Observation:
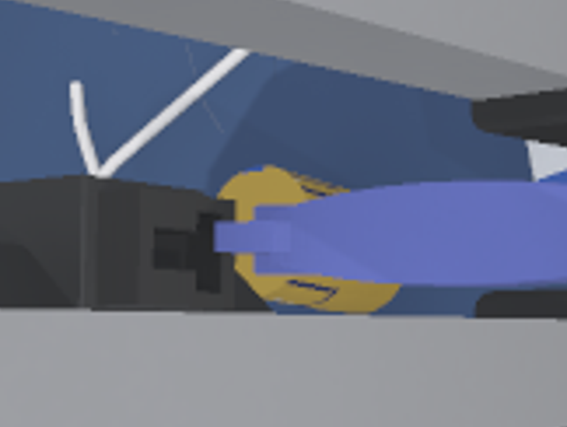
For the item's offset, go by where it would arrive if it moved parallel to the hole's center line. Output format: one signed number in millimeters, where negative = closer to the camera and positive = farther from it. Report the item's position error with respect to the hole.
4
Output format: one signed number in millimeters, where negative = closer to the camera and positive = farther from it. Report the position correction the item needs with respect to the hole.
-4
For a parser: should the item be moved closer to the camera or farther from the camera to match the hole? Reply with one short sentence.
It should be moved closer to the camera.
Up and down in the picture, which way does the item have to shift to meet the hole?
Down
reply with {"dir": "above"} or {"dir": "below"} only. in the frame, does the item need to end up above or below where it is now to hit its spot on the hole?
{"dir": "below"}
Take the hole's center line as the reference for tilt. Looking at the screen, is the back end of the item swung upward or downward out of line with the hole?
downward
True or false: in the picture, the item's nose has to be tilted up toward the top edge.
False
